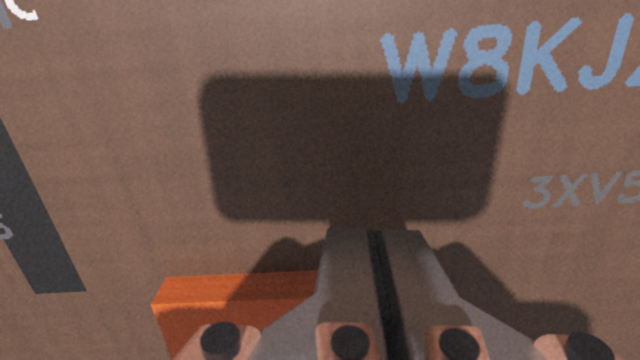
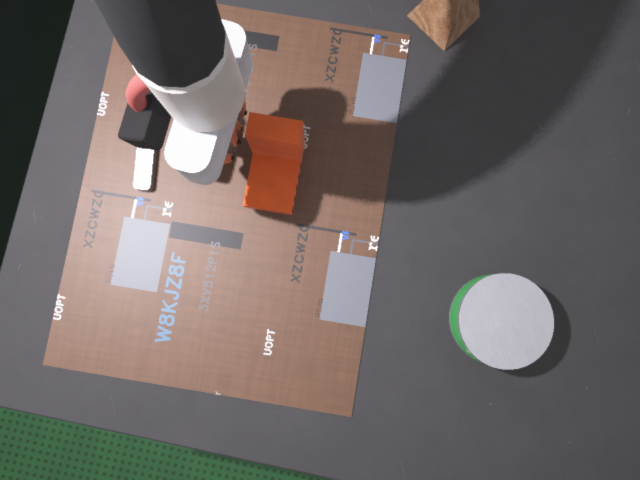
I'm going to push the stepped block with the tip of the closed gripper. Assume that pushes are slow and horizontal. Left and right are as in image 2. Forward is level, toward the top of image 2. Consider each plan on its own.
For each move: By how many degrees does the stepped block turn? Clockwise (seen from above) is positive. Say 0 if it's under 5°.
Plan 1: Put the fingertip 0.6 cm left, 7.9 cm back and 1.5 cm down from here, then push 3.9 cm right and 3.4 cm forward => -11
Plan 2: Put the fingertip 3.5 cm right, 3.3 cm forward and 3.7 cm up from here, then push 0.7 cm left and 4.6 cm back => -29
